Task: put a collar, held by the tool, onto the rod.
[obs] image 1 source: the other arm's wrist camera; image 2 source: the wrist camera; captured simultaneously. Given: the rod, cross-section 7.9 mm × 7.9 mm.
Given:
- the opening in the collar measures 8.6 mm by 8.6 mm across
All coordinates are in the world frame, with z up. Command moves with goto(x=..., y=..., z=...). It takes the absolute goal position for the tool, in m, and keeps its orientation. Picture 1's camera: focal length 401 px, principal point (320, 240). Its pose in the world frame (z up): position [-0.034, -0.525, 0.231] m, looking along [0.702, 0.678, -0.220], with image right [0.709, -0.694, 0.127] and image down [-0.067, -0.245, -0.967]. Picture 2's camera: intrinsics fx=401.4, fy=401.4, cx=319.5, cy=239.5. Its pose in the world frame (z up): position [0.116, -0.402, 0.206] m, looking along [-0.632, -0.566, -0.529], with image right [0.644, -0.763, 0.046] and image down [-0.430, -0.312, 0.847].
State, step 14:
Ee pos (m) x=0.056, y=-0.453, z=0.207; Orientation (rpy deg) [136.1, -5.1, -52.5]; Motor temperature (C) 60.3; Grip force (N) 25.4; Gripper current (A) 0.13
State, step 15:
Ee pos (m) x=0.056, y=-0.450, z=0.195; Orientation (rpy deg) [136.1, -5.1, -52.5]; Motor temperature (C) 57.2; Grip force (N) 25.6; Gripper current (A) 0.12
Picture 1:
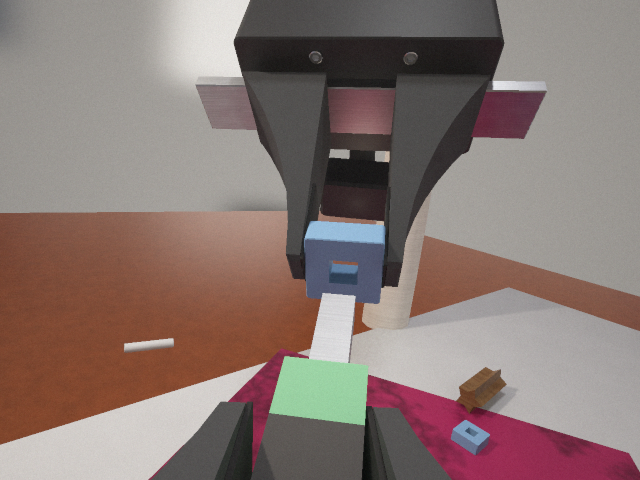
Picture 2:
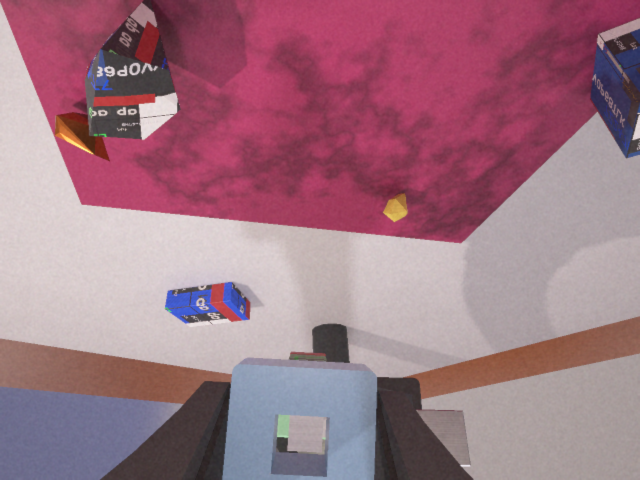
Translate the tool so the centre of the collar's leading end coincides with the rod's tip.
goto(x=0.038, y=-0.465, z=0.193)
